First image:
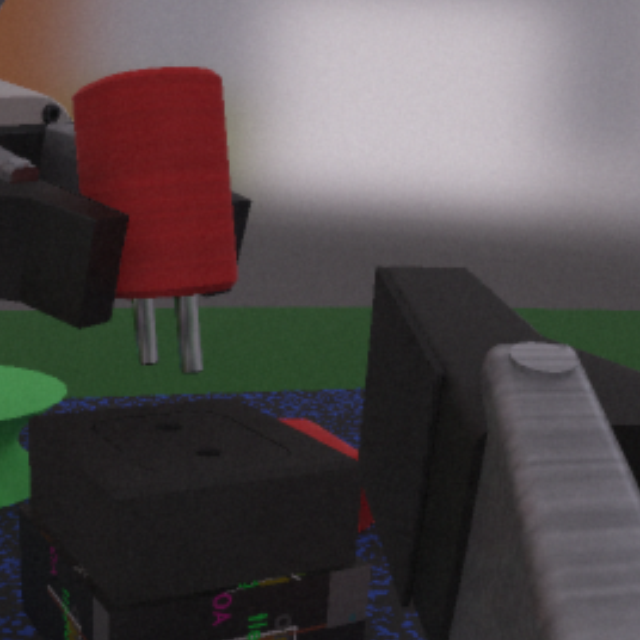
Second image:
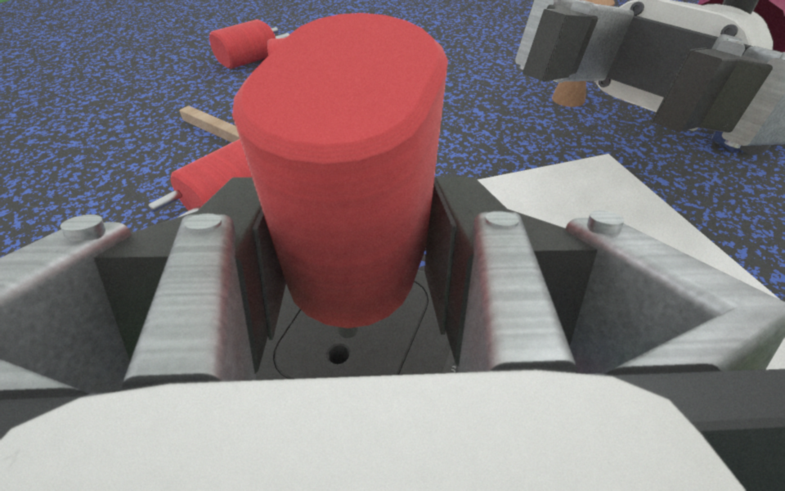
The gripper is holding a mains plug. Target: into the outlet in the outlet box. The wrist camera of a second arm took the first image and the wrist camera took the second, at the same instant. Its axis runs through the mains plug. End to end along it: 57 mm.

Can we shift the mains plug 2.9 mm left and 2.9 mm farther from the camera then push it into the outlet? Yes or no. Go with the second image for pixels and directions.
No. Tilt the mains plug's rear end 8 degrees farther from the camera, pivoting on its leading end. Turn it 3 degrees clockwise, as seen from its rear end. Then make that move, and push it straight in.
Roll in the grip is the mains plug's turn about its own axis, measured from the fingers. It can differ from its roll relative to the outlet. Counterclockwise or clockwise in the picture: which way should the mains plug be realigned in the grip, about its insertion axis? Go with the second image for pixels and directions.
counterclockwise
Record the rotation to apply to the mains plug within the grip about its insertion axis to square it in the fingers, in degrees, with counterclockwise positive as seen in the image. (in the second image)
+22°
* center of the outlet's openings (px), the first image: (187, 438)
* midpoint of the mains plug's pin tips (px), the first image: (169, 368)
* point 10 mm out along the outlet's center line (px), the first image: (188, 391)
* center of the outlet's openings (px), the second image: (354, 324)
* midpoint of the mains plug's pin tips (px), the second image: (363, 295)
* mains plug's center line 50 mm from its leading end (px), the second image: (349, 113)
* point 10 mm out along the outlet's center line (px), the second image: (351, 300)
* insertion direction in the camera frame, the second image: [0.02, 0.71, 0.70]
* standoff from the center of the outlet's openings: 14.7 mm
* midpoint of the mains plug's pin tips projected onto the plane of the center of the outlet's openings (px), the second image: (366, 332)
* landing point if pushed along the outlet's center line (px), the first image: (167, 439)
